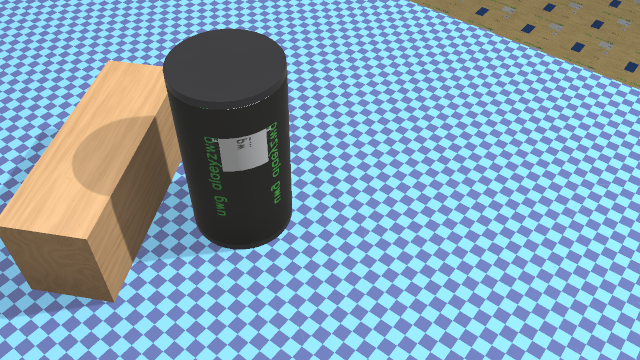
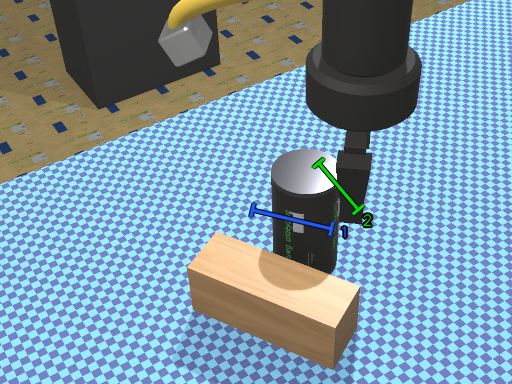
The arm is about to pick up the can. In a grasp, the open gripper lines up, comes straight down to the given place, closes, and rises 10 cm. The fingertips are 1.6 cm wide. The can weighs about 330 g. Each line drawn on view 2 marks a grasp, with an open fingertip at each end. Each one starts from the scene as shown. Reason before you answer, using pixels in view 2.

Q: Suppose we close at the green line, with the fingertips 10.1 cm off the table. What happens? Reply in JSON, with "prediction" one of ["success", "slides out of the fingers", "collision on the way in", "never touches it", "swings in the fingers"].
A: Open fingertips: (318, 163) and (358, 209)
Way in: clear.
The fingers overlap it by 2.1 cm from their tips.
They meet a corner or a slope.
That's too steep for friction to hold.
Answer: {"prediction": "slides out of the fingers"}

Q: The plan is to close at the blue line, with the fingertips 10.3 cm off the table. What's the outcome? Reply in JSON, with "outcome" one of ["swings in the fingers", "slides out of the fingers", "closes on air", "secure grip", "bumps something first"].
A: Open fingertips: (252, 210) and (331, 228)
Way in: clear.
Between the pads: nothing. They close 0.7 cm to the side of it.
Answer: {"outcome": "closes on air"}
